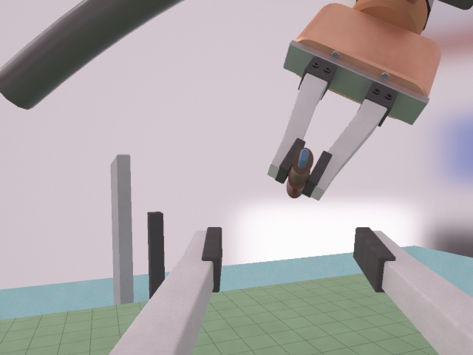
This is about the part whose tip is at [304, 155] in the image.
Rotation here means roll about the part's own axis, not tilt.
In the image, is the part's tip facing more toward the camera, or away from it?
toward

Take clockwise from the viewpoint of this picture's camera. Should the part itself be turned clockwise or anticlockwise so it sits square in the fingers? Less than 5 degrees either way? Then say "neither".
clockwise
